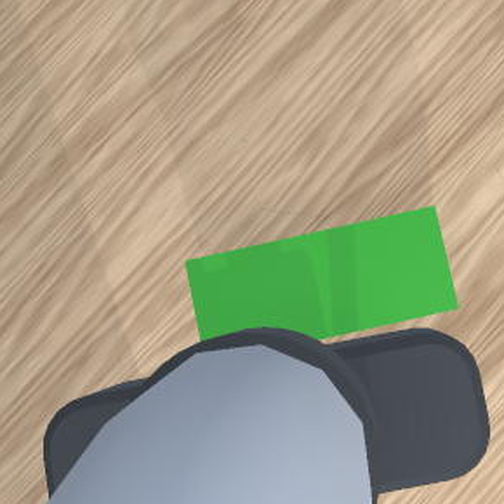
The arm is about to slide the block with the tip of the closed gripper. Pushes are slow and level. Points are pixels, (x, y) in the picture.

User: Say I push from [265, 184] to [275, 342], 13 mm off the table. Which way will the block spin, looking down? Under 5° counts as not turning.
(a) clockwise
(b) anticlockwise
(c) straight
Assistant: b

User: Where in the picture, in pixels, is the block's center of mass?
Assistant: [324, 285]
